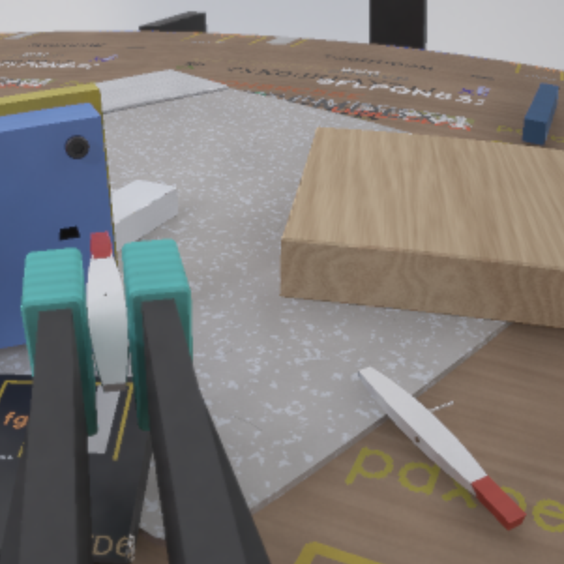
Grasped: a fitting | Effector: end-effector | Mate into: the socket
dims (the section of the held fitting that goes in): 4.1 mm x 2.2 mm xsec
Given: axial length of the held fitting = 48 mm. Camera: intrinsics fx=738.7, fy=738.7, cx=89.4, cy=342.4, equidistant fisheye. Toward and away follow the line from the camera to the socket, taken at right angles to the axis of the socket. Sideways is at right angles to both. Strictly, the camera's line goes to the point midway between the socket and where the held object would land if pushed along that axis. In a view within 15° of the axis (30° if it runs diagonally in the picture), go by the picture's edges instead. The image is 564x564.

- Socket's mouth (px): (69, 233)
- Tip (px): (99, 237)
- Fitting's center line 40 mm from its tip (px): (111, 353)
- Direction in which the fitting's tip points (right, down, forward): [-0.03, -0.55, 0.83]

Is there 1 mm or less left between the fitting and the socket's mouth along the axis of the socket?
No
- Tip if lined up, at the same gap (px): (78, 256)
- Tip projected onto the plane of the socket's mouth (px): (88, 215)

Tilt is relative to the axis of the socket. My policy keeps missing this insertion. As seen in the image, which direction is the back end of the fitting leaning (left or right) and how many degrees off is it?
Left, 9 degrees

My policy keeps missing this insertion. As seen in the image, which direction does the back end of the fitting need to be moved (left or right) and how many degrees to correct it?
Right, 9 degrees

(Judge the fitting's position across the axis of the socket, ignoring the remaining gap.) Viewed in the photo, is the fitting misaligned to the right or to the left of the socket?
Right

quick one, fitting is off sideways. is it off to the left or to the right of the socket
to the right

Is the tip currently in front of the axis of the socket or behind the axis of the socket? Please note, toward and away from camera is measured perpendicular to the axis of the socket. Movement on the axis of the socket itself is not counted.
In front

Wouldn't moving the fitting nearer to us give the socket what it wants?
No
